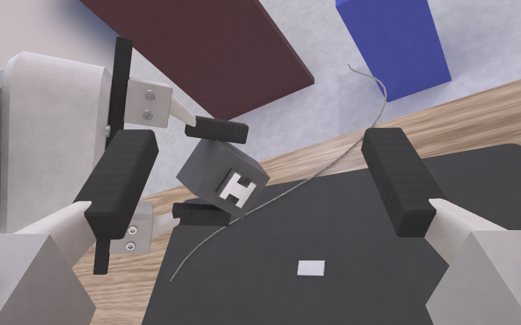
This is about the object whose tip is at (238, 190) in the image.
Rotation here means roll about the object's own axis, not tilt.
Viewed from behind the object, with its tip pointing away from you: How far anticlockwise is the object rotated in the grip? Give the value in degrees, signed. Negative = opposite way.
24.8
